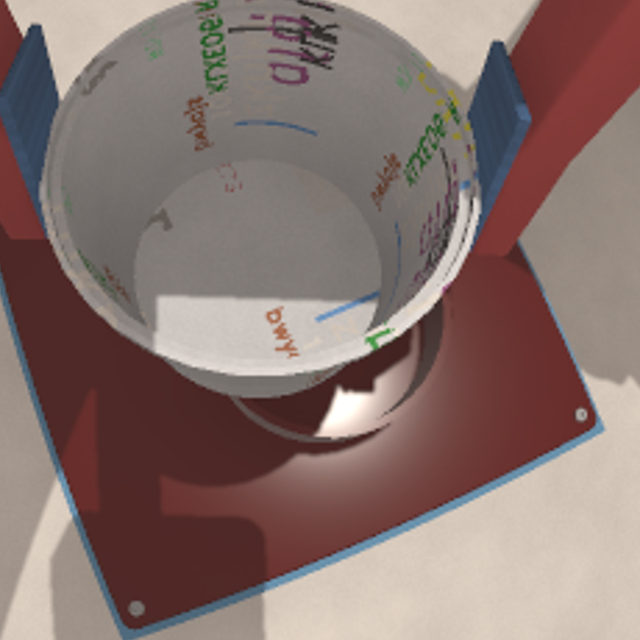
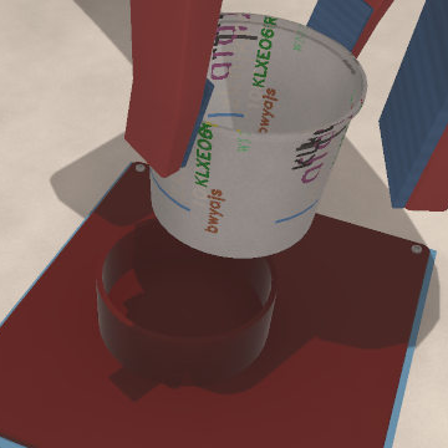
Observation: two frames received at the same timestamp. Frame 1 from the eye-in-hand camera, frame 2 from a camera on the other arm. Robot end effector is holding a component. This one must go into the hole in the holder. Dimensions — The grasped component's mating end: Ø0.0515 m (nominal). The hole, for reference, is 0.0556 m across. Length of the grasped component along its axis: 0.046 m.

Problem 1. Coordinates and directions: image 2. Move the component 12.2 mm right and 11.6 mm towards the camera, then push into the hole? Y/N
No. That move goes the wrong way. Shift the component 12.2 mm left and 11.6 mm towards the camera. Then guide it straight in.
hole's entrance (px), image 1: [329, 309]
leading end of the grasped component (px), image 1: [257, 270]
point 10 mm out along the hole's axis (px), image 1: [334, 298]
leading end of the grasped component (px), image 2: [232, 200]
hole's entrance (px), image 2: [187, 273]
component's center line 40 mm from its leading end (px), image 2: [250, 87]
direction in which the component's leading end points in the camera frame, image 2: [-0.08, 0.66, 0.75]
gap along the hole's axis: 22.6 mm
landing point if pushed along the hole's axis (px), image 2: [226, 252]
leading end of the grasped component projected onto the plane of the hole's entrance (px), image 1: [257, 300]

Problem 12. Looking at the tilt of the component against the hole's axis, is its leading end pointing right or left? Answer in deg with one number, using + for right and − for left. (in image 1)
0

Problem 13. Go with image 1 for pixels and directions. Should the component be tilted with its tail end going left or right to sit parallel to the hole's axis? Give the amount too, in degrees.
0°
